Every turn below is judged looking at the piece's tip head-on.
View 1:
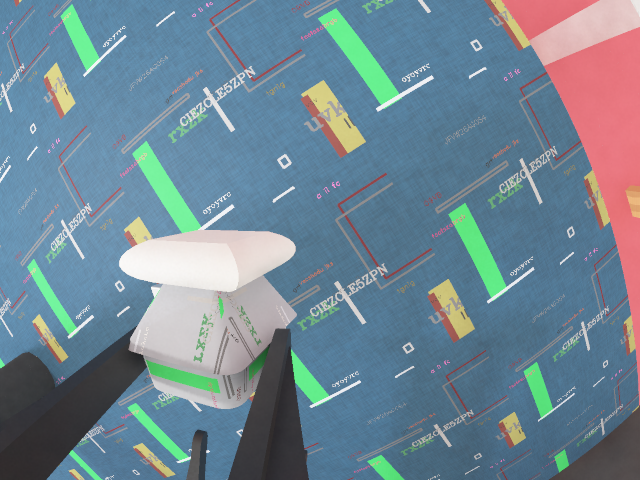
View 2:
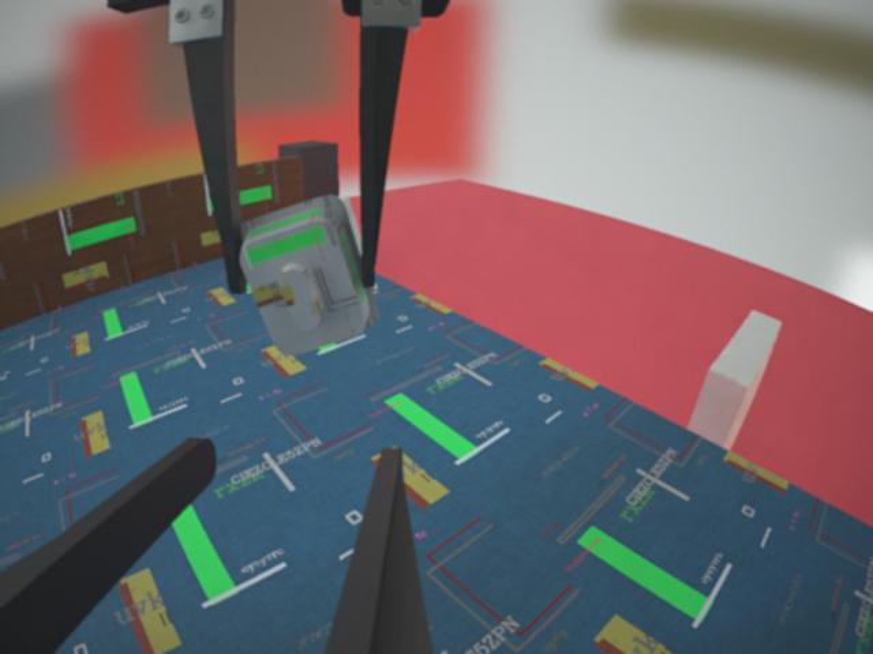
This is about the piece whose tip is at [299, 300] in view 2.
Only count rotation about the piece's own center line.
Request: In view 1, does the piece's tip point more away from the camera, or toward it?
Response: Away
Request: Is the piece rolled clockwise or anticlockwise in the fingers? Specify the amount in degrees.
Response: Anticlockwise, 15.0°
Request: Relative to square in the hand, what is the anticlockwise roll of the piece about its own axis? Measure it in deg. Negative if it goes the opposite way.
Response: 15.0
